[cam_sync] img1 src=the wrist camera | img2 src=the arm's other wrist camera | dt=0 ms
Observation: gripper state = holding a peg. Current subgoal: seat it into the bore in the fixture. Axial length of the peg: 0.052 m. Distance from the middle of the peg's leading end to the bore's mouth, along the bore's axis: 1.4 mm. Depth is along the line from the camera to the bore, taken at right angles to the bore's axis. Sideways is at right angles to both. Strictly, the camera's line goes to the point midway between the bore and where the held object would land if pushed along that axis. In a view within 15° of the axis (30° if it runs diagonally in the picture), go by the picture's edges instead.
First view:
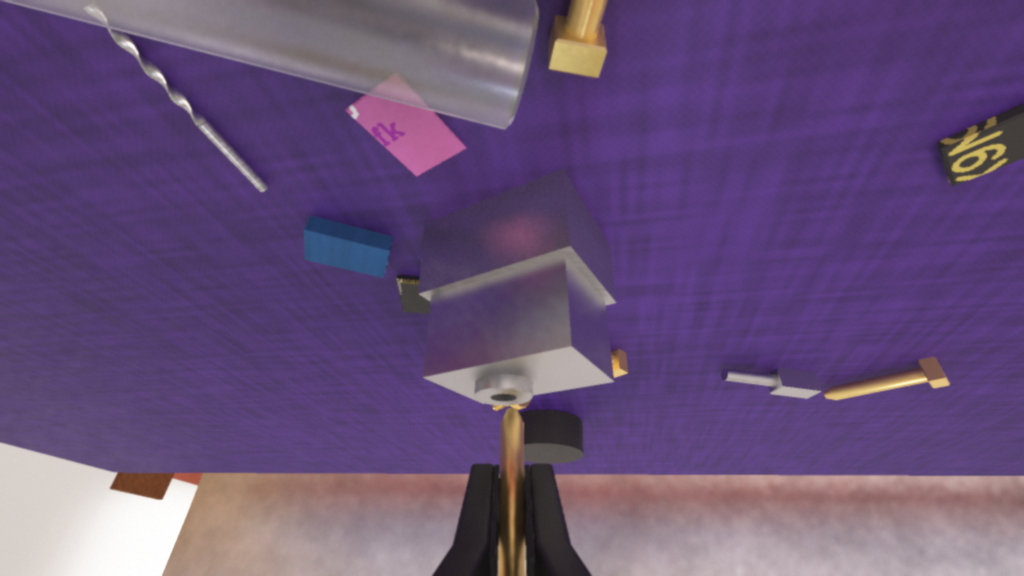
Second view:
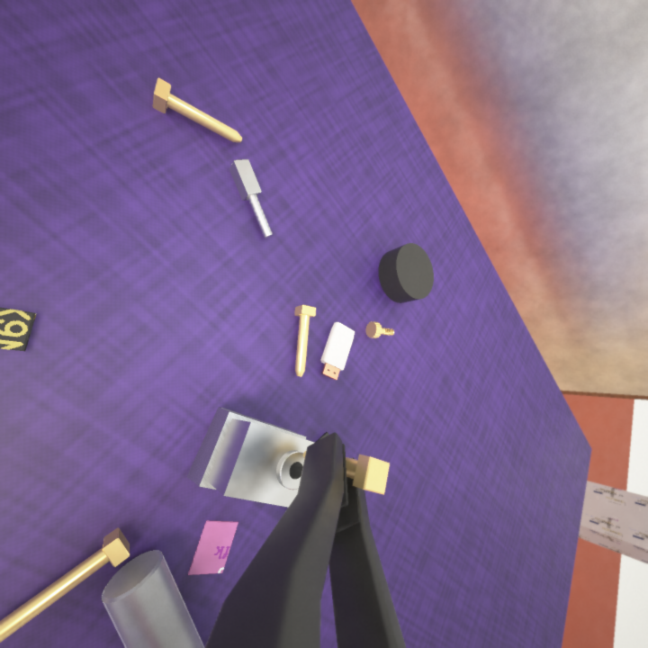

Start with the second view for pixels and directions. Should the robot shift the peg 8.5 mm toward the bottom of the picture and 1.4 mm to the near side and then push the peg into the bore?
Yes. It's already straight, so go ahead.
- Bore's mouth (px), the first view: [503, 397]
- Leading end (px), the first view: [512, 409]
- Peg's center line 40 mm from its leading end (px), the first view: [511, 553]
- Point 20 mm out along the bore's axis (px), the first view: [503, 467]
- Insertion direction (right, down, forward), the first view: [0.00, -0.87, 0.50]
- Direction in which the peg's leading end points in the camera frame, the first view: [0.00, -0.87, 0.50]
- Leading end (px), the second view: [305, 454]
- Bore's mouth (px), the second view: [296, 470]
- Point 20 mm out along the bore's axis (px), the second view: [318, 479]
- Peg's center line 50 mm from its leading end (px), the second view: [374, 474]
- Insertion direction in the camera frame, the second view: [-0.60, 0.17, 0.78]
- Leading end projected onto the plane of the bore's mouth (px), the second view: [304, 454]
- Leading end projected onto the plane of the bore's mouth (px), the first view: [512, 405]

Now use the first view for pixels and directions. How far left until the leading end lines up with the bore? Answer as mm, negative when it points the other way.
2.7

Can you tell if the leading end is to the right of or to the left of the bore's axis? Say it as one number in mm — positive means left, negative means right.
-2.7
